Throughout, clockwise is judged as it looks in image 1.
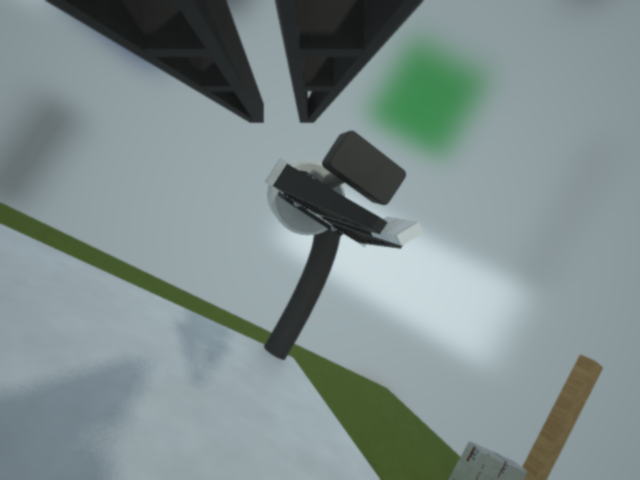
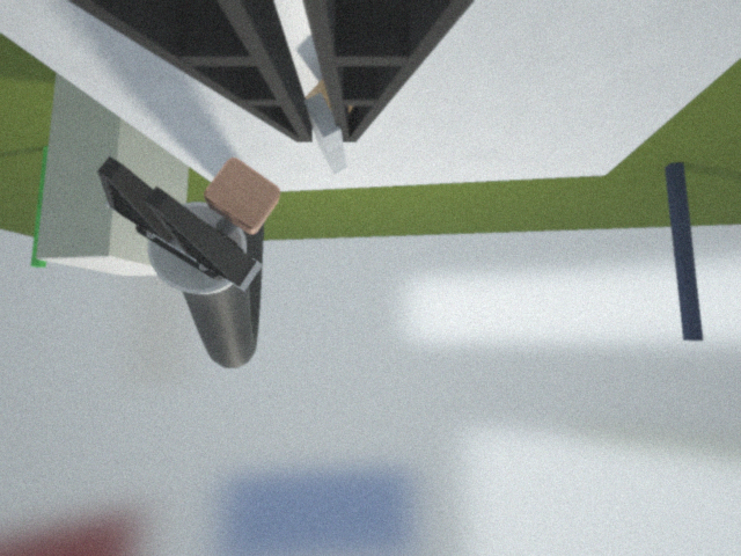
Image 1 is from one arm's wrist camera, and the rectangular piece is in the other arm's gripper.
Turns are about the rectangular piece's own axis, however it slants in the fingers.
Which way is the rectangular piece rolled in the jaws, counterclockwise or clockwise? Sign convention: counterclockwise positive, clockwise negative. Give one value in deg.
-28.1
